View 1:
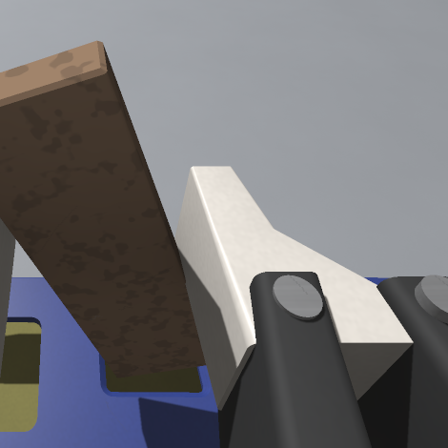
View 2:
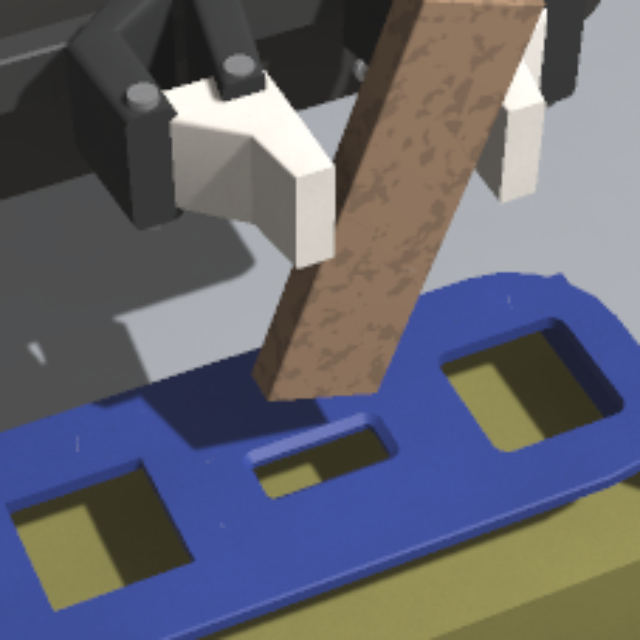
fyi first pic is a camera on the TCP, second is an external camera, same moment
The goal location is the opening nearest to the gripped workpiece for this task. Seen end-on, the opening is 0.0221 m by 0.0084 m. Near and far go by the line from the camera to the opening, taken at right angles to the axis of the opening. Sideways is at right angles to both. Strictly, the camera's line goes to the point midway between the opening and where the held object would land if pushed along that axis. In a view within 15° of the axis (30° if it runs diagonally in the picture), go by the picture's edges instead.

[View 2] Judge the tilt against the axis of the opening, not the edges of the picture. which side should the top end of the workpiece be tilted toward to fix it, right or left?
left
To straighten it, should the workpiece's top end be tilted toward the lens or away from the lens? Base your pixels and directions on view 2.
Toward the lens, 9 degrees.
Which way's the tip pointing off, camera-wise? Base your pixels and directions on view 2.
Toward the camera.
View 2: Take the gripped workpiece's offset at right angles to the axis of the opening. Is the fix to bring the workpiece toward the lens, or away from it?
Toward the lens, 2.5 mm.
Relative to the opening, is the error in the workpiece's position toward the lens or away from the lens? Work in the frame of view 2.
Away from the lens
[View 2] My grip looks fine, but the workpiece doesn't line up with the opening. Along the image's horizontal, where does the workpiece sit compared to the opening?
To the left of it.
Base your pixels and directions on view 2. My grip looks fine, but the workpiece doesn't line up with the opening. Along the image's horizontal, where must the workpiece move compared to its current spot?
To the right of it.
